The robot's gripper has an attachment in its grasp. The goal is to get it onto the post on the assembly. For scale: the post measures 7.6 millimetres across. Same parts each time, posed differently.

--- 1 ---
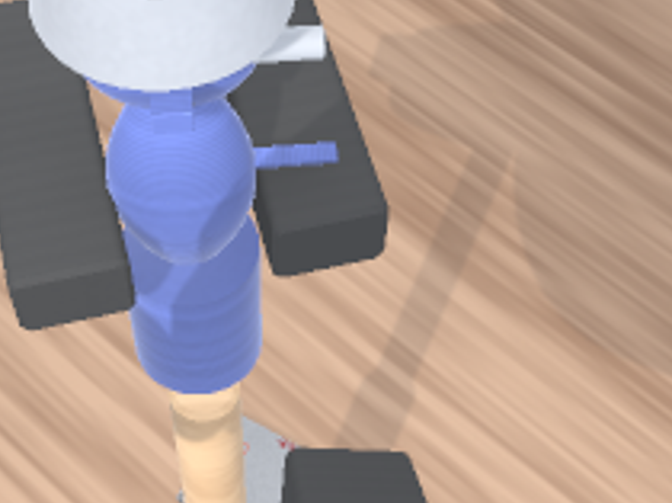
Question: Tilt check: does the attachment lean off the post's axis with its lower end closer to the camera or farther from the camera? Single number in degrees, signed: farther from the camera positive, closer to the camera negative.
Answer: 0.0

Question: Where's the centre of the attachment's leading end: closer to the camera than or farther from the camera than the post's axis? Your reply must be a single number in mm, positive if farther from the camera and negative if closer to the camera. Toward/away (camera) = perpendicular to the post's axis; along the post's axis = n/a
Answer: 0.0

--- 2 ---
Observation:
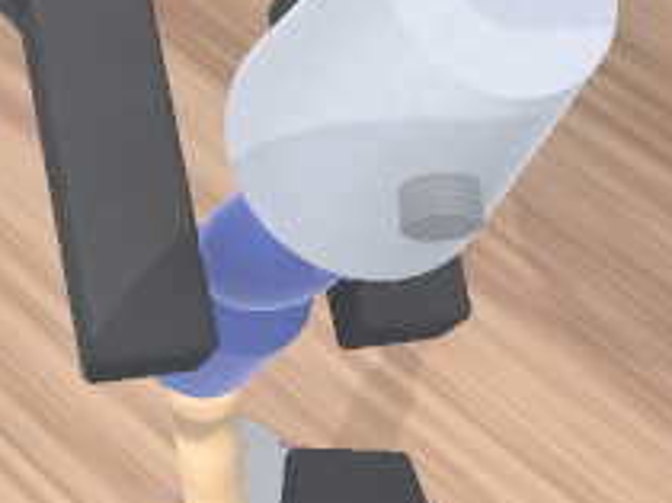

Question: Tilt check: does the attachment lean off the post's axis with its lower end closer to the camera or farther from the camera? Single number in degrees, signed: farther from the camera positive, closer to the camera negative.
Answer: 17.6

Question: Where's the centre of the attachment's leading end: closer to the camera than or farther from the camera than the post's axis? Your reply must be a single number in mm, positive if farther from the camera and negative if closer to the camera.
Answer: -1.6

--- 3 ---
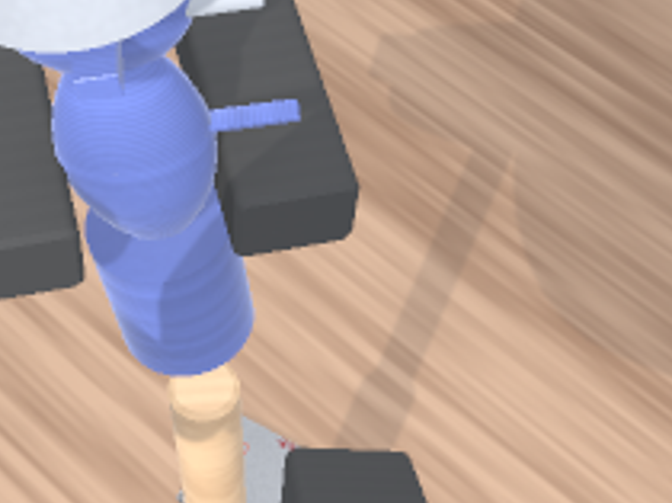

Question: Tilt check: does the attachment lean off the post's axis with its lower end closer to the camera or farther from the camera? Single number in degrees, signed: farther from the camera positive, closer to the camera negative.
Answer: 0.4

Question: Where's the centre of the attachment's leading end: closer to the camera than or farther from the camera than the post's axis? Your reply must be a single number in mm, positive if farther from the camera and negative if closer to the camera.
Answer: -1.6

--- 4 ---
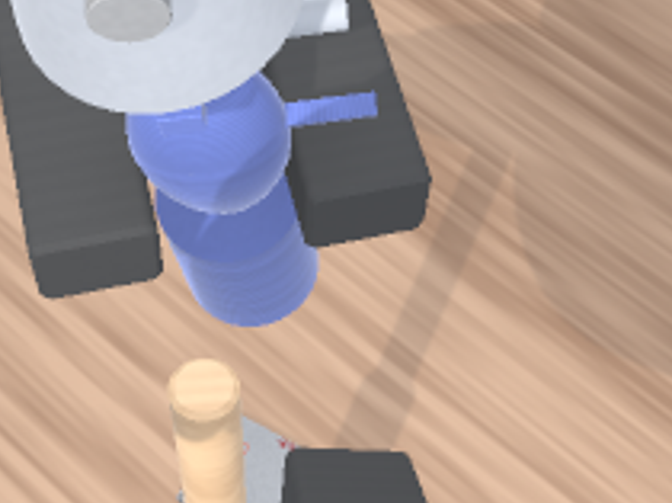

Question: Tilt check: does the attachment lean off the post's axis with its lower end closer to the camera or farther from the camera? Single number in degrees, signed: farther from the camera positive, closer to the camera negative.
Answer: 11.9

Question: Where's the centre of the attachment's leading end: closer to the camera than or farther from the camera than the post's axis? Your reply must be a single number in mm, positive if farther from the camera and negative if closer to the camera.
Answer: 3.0

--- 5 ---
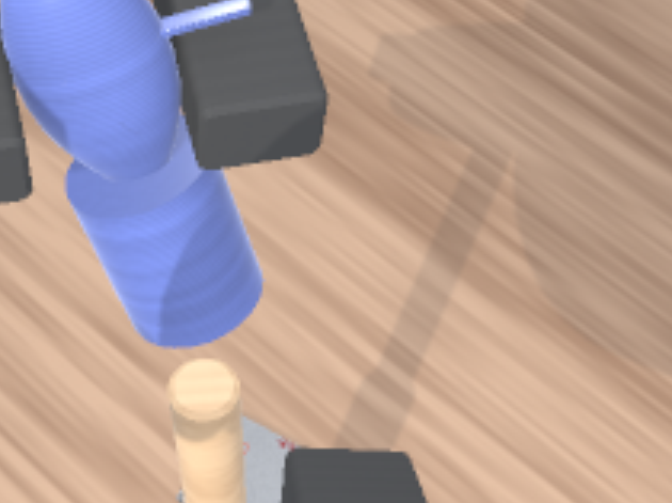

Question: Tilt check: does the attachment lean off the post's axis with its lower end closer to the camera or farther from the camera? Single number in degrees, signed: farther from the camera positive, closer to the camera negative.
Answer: -12.8

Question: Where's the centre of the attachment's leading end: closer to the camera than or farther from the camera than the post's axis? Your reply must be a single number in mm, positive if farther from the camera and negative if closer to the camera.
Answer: -2.8

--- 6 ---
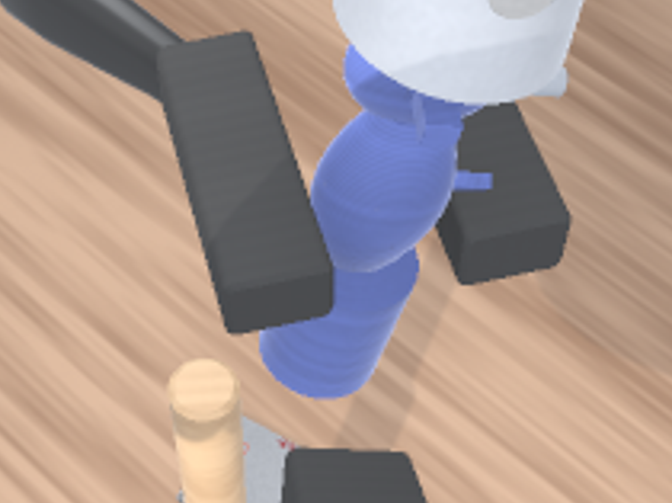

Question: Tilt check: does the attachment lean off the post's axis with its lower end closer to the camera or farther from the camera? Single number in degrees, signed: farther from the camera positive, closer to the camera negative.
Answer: -2.3

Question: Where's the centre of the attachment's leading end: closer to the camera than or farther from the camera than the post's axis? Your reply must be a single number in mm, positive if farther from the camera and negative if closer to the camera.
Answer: 2.6

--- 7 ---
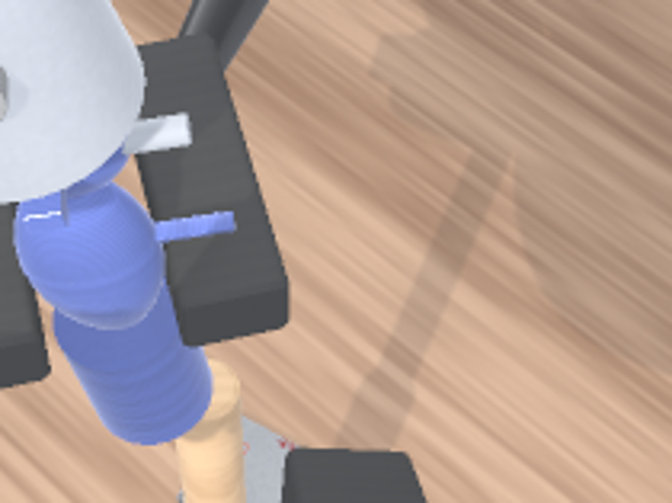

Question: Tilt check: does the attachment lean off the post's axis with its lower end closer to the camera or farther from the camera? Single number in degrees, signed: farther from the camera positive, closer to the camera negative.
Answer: 0.4

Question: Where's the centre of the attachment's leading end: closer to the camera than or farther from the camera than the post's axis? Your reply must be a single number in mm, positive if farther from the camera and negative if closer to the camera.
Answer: -0.7

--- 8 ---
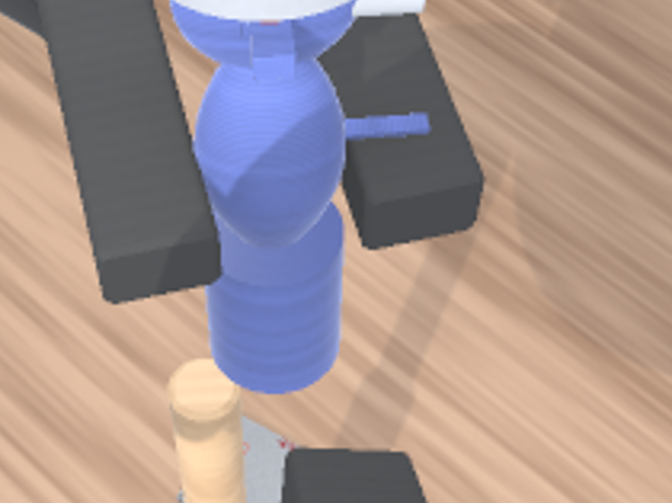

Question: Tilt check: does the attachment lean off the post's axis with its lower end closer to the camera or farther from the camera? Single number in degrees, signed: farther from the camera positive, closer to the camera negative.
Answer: -6.0

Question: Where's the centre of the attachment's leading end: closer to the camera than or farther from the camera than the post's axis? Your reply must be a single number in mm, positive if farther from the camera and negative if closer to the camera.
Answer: -2.0
